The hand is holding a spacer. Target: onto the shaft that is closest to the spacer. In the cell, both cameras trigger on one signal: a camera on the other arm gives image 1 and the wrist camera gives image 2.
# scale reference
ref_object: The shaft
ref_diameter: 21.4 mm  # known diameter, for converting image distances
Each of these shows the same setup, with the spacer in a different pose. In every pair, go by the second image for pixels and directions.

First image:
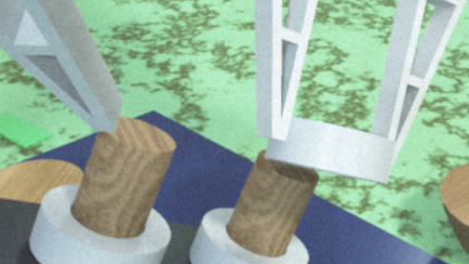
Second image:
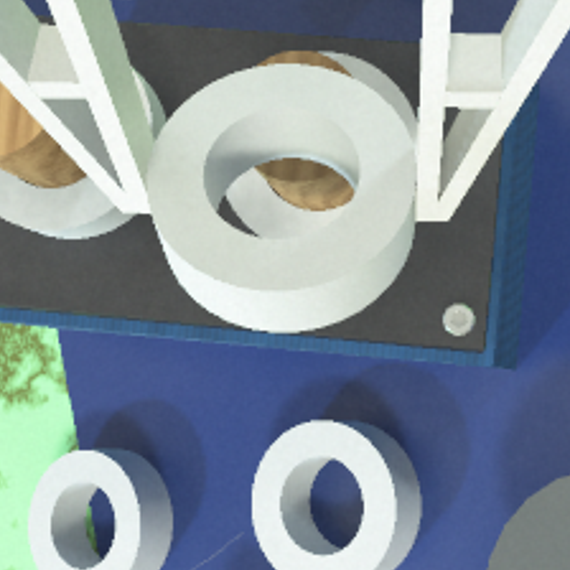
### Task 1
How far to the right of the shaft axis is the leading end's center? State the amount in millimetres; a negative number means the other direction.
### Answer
0
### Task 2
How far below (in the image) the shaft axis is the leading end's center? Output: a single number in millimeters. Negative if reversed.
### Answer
18

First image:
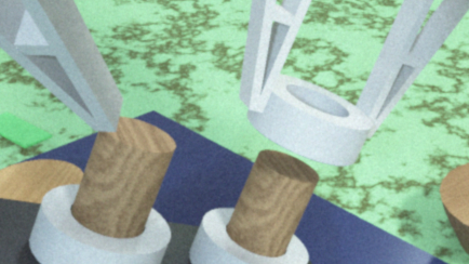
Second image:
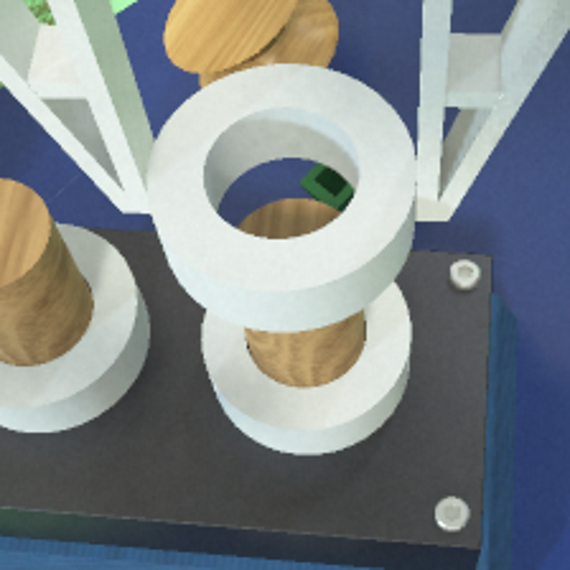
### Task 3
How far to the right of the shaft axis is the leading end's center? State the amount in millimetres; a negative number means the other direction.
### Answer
0
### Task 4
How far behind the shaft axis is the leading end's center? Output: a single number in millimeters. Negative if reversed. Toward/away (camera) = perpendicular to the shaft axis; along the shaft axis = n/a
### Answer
0

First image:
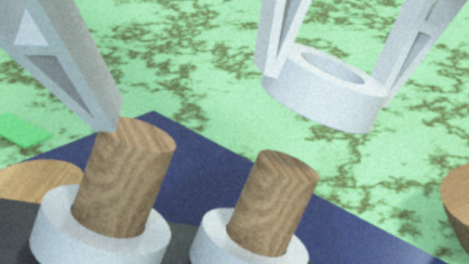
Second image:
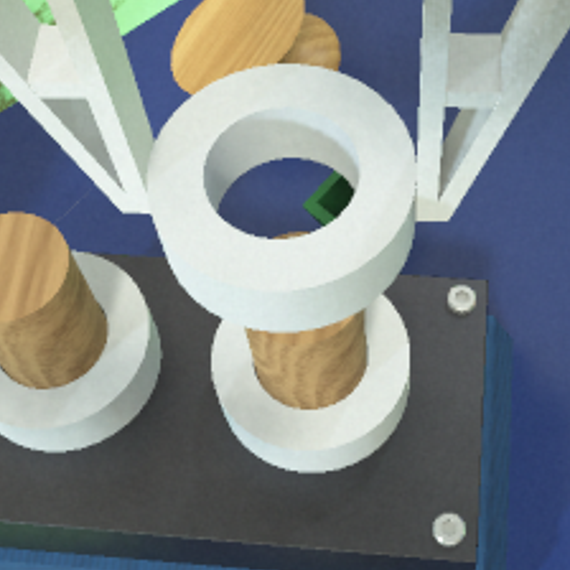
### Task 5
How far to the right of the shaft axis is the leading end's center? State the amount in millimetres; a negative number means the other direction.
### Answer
0
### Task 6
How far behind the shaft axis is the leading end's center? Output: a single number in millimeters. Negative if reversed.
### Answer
0

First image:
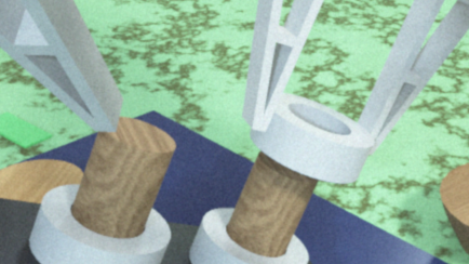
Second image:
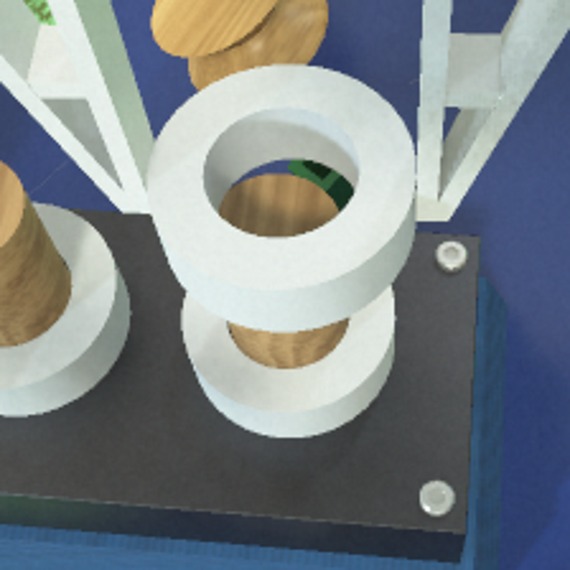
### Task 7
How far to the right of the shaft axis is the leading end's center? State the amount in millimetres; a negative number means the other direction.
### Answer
3
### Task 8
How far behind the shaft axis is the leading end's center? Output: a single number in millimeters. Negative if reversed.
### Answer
-2

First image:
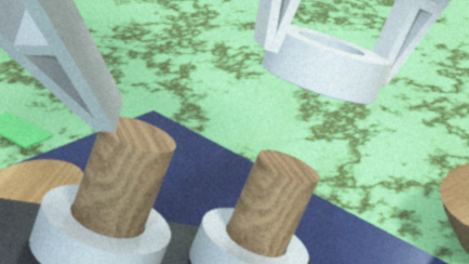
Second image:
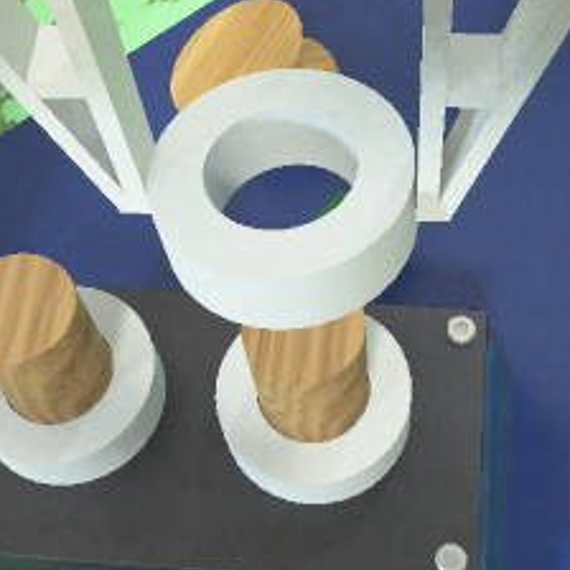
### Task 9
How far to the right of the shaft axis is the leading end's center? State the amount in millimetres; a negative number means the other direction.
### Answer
1
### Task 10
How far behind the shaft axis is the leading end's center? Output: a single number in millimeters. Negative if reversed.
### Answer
4

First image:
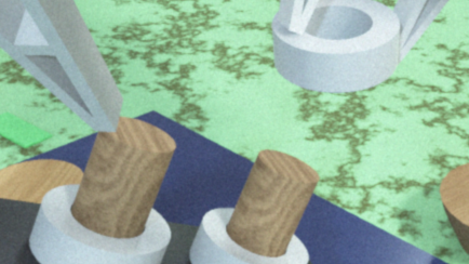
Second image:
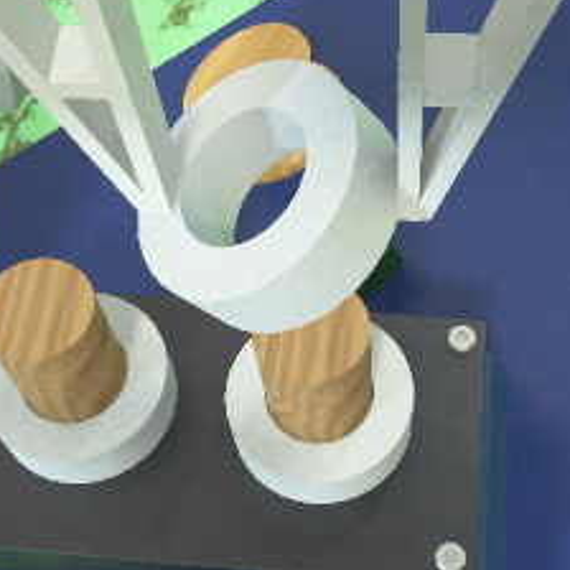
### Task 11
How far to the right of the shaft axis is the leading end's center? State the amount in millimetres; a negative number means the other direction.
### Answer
0
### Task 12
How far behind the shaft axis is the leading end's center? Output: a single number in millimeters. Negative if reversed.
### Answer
0
